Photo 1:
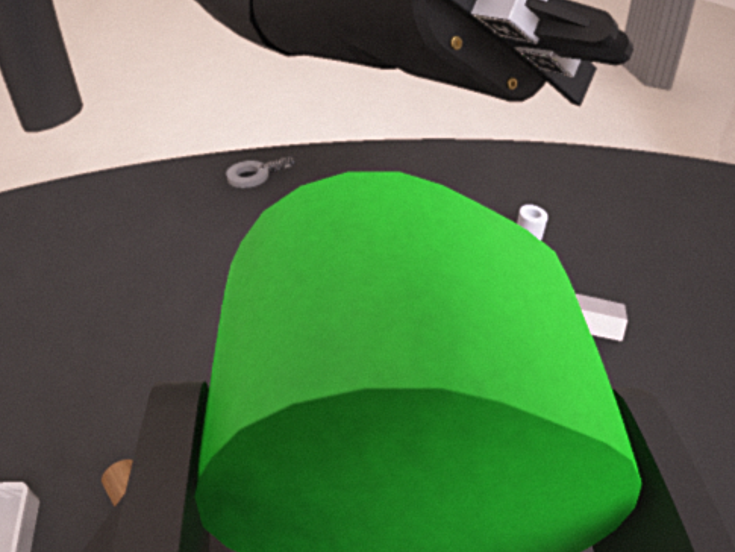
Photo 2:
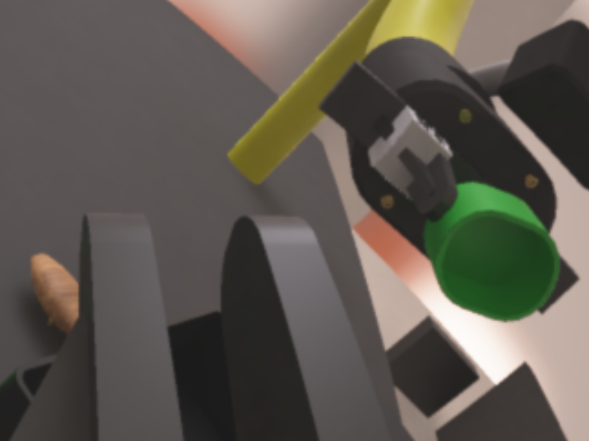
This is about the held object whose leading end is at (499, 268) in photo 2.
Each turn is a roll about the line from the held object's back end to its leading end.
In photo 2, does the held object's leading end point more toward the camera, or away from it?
toward
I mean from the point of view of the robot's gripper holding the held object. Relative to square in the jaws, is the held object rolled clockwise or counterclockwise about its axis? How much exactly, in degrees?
23° clockwise
